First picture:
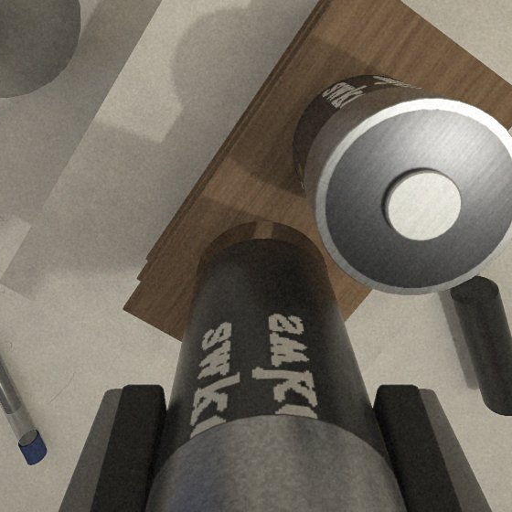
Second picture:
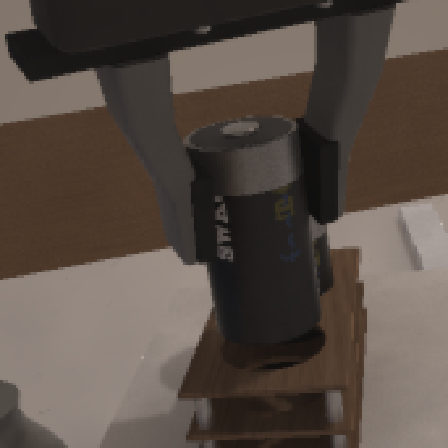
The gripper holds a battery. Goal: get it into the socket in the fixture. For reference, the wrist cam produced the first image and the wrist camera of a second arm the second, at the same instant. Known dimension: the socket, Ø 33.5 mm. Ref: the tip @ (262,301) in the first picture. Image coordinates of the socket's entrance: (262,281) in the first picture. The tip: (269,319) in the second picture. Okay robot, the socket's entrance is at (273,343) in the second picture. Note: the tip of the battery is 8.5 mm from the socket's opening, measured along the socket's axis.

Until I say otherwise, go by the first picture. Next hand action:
It's lined up and straight, so guide it straight in.
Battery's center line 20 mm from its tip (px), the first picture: (266,363)
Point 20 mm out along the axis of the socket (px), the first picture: (264,334)
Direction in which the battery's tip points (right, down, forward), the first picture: [0.00, -0.28, 0.96]
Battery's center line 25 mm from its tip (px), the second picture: (258,246)
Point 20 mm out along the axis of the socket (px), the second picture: (264,286)
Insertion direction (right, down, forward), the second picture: [0.13, 0.92, 0.38]
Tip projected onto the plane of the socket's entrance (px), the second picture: (273,343)
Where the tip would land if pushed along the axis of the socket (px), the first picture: (261,281)
